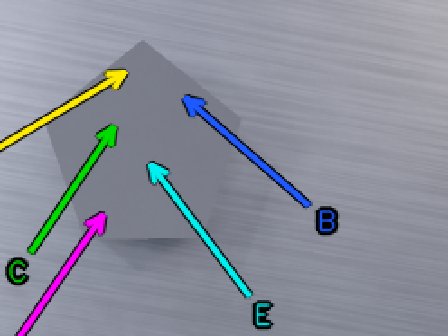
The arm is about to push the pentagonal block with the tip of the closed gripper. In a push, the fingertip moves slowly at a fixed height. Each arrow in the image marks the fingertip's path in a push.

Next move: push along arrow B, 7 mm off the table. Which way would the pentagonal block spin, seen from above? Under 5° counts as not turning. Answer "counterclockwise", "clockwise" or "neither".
counterclockwise
